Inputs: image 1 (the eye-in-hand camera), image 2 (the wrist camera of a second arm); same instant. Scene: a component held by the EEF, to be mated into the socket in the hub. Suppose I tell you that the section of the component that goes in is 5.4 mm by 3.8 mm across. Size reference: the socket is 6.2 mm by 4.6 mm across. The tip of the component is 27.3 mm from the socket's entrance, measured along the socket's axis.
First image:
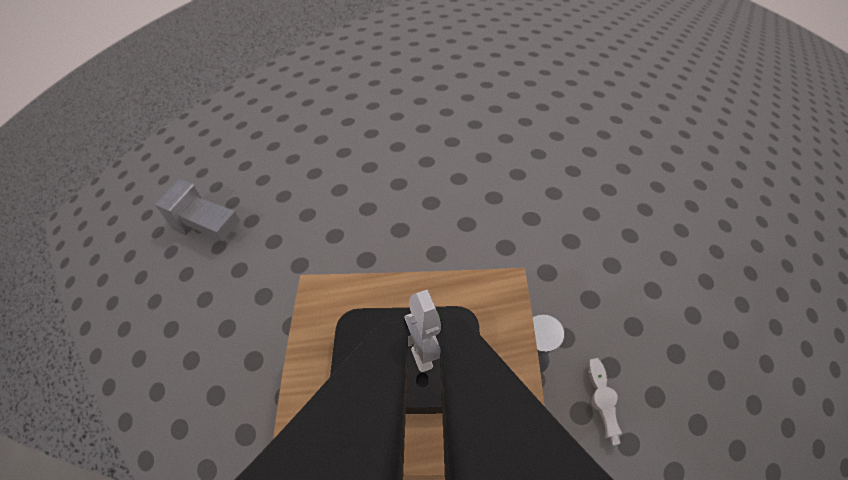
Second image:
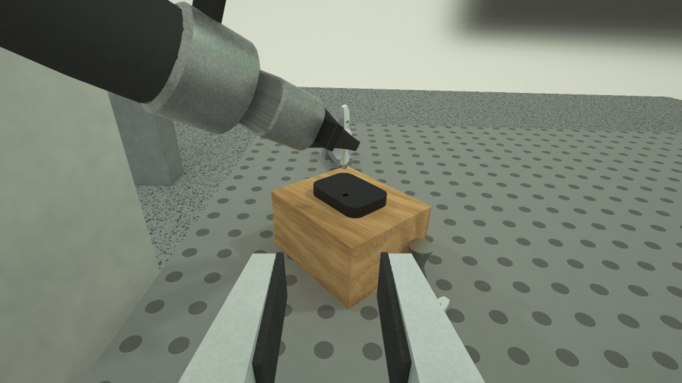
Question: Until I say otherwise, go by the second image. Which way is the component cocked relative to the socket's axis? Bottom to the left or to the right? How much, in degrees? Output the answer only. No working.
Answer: 2° right
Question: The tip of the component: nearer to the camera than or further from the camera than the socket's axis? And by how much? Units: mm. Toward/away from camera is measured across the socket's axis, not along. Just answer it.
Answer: 3 mm nearer
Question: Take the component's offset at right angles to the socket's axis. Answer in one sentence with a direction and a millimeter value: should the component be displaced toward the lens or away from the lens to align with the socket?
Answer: It should be displaced 3 mm away from the lens.
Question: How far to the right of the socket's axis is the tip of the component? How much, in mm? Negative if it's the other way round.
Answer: -1
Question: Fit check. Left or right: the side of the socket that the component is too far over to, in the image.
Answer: Left
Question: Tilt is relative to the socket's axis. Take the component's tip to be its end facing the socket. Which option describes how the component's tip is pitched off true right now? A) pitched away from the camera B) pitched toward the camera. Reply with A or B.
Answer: A
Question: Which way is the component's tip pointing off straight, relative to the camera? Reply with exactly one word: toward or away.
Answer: away
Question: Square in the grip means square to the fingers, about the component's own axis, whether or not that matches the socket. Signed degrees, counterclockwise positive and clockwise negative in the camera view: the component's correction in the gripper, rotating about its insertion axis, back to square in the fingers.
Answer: -21°
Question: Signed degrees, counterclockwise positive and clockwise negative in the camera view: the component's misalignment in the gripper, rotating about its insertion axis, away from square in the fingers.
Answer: 21°
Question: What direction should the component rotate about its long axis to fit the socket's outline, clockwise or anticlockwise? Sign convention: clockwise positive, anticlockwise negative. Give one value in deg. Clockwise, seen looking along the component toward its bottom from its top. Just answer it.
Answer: 21
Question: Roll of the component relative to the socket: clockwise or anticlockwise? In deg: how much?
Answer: 21° anticlockwise
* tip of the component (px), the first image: (421, 361)
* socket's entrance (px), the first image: (422, 379)
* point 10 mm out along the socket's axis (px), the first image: (420, 370)
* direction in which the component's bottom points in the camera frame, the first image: [-0.02, 0.52, 0.86]
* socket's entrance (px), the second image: (345, 194)
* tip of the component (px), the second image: (344, 167)
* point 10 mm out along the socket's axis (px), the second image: (345, 184)
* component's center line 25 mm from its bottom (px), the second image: (344, 140)
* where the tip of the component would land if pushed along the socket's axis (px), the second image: (343, 196)
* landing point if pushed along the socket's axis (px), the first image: (426, 387)
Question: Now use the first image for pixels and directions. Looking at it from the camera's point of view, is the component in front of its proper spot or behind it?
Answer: front
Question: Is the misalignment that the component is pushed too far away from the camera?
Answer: No
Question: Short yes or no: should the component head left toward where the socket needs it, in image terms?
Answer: Yes
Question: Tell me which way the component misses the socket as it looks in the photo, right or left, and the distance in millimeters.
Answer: Right, 1 millimeter
